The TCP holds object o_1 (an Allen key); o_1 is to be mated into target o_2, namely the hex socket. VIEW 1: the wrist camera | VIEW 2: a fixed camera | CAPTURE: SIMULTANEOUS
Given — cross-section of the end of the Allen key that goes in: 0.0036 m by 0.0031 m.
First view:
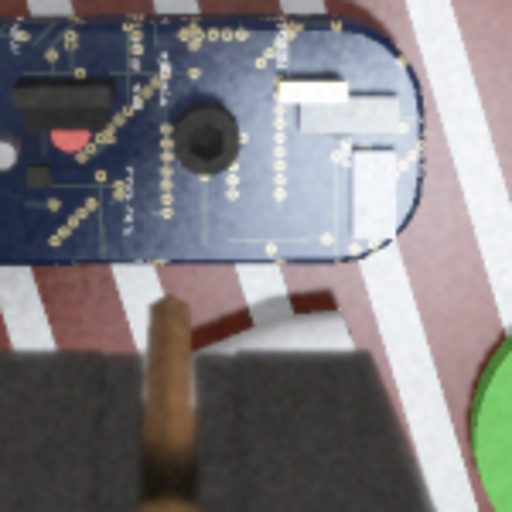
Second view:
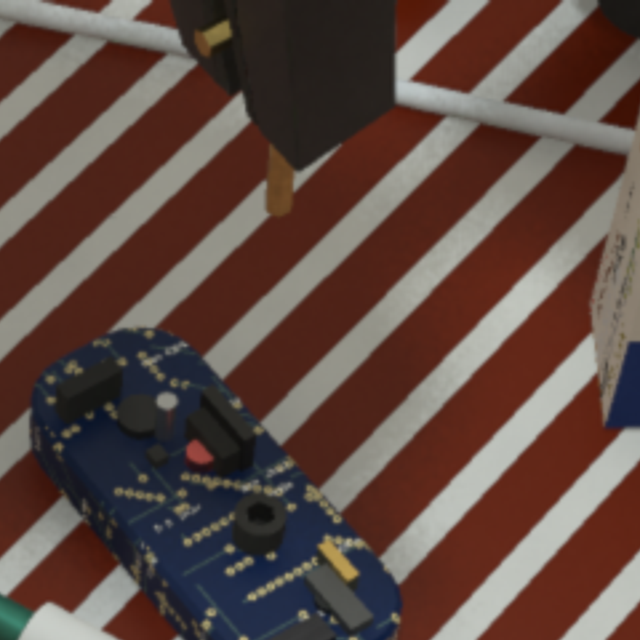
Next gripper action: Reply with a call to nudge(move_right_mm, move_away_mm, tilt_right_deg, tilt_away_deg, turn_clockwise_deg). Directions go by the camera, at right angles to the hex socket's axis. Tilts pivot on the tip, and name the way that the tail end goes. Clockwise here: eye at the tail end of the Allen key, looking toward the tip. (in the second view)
nudge(2.9, -1.9, 1, 2, -1)
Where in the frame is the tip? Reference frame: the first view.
(169, 315)
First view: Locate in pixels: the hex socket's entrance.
(207, 142)
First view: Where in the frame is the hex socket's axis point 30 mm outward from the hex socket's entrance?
(209, 203)
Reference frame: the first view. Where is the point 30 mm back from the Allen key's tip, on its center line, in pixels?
(169, 480)
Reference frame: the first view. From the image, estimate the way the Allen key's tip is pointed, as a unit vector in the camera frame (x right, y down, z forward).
[0.00, -0.13, 0.99]
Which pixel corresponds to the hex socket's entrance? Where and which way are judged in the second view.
(260, 513)
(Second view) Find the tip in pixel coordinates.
(277, 207)
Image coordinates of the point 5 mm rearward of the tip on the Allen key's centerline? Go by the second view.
(280, 181)
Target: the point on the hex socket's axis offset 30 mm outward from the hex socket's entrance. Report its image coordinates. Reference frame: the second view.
(277, 384)
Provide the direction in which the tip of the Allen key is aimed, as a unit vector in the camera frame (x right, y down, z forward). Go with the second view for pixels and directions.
[0.04, 0.48, 0.88]
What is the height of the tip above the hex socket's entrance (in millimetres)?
63.2 mm
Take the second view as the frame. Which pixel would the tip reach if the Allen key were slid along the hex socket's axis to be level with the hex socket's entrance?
(241, 500)
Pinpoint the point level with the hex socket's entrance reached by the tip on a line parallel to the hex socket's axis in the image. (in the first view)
(177, 151)
